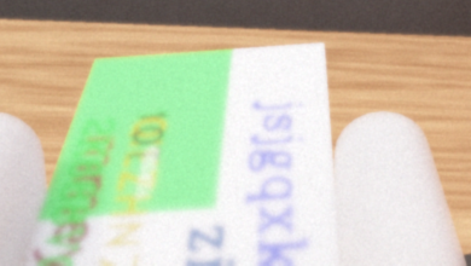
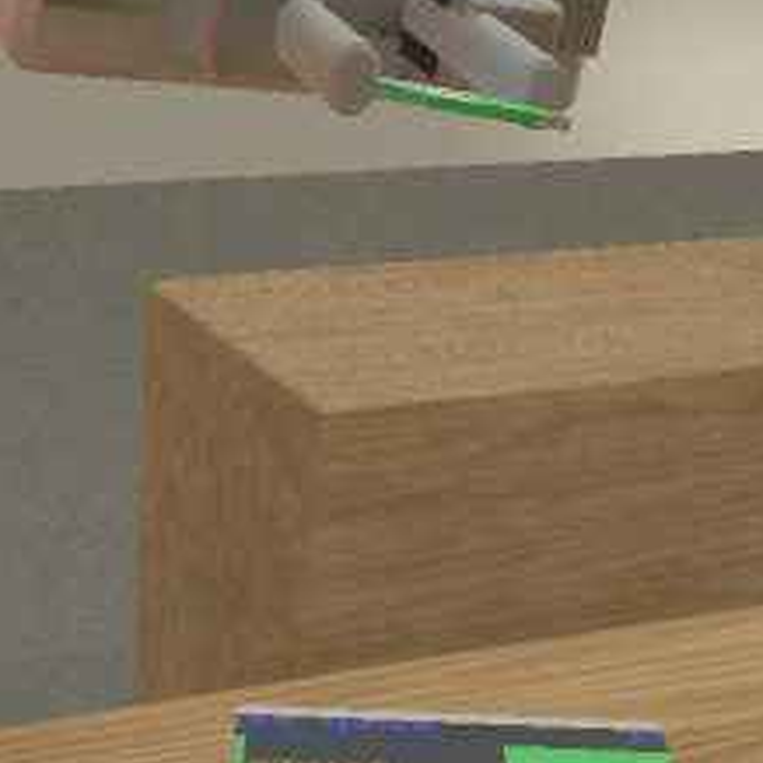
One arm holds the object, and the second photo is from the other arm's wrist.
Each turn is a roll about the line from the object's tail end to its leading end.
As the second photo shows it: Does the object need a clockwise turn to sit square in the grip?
No
